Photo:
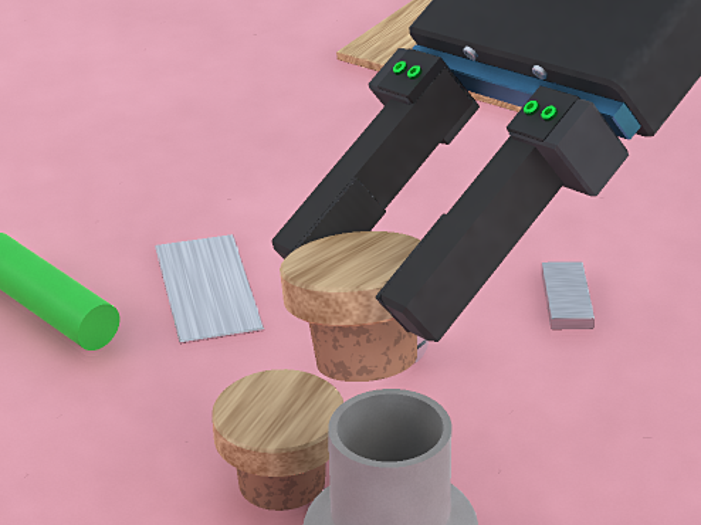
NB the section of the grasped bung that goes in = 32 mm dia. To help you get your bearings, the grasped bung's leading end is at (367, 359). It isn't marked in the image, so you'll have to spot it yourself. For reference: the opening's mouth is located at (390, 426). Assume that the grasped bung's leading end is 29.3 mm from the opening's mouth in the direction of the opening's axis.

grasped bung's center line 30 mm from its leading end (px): (357, 266)
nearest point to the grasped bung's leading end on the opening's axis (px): (389, 350)

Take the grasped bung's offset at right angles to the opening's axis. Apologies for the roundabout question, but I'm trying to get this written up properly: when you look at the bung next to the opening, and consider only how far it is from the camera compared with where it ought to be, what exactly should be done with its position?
Move it farther from the camera

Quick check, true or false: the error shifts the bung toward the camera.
True
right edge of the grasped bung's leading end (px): (417, 354)
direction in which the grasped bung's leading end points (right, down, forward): [0.08, 0.94, 0.33]

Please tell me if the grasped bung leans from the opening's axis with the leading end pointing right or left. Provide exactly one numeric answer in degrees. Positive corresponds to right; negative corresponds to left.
5

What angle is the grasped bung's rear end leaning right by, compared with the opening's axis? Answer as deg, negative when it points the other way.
-5

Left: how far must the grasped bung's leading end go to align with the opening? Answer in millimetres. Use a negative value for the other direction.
-7

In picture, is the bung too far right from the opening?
No
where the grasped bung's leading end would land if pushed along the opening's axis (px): (368, 436)

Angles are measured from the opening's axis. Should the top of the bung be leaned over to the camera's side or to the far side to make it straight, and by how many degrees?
To the camera's side, 12 degrees.
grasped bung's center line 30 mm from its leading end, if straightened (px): (365, 275)
